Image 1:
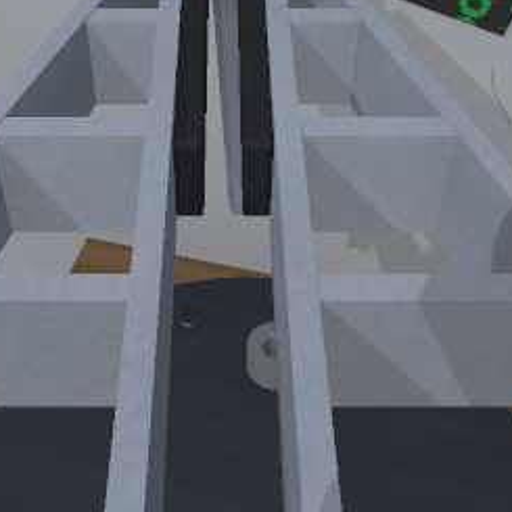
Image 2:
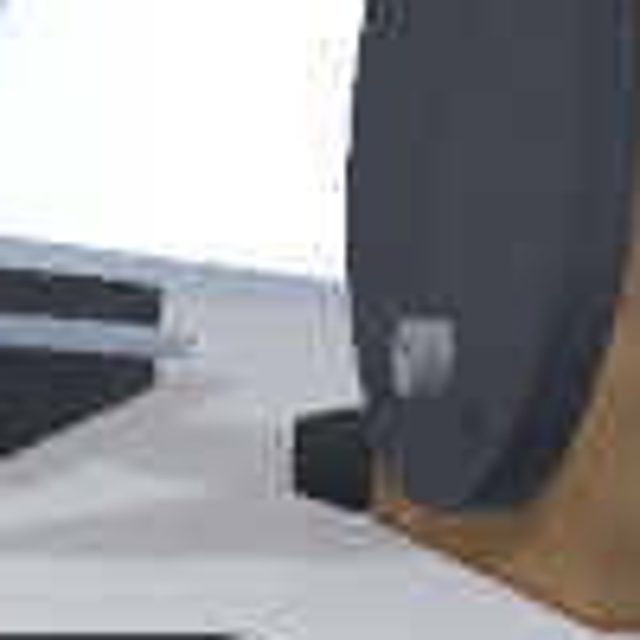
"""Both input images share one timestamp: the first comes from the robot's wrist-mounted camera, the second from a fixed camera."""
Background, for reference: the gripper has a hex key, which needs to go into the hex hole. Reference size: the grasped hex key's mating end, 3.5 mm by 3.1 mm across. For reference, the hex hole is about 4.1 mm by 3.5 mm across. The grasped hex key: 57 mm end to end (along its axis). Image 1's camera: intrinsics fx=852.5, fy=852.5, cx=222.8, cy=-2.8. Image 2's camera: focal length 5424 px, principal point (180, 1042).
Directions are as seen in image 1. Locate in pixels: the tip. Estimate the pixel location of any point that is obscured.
(242, 208)

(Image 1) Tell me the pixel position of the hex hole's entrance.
(275, 345)

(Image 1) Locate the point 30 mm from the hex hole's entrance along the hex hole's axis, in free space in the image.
(289, 193)

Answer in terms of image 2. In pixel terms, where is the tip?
(186, 344)

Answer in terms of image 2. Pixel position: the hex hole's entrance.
(404, 356)

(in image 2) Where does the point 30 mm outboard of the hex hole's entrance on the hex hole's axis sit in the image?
(138, 340)

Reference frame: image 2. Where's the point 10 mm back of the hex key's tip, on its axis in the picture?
(98, 337)

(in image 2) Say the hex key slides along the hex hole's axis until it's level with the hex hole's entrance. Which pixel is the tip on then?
(420, 358)

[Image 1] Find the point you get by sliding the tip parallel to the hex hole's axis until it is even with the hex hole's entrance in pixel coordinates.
(235, 339)

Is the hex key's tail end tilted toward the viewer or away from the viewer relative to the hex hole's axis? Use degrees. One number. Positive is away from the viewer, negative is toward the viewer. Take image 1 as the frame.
-1

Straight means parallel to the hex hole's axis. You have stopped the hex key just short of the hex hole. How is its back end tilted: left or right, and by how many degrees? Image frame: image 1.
Left, 5°

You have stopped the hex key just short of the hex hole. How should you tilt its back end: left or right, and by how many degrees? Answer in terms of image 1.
Right, 5°

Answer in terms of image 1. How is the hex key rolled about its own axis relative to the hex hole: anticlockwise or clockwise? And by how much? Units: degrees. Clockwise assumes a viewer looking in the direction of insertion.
Anticlockwise, 13 degrees

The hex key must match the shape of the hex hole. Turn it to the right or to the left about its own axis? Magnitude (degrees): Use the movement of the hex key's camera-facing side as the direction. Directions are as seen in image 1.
Left, 13 degrees

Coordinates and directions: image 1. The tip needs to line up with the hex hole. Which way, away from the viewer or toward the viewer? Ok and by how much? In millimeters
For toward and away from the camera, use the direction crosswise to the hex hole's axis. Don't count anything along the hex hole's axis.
Toward, 0.4 mm

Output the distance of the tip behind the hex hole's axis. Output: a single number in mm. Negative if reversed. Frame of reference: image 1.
0.4

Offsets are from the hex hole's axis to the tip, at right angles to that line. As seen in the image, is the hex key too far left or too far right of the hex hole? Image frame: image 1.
Too far left

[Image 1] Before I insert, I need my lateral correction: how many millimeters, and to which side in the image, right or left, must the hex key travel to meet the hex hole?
6.1 mm, right
